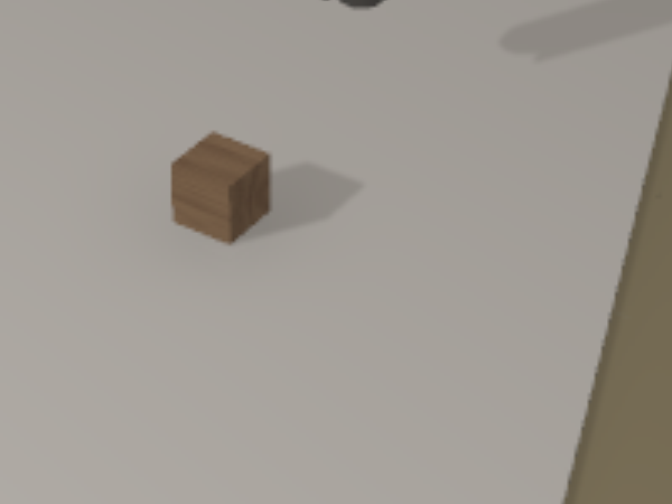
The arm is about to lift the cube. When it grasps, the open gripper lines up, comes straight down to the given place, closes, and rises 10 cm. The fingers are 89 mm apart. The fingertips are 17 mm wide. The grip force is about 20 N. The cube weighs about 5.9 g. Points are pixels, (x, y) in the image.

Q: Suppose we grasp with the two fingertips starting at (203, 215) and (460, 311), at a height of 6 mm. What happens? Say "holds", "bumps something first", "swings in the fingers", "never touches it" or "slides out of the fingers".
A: bumps something first
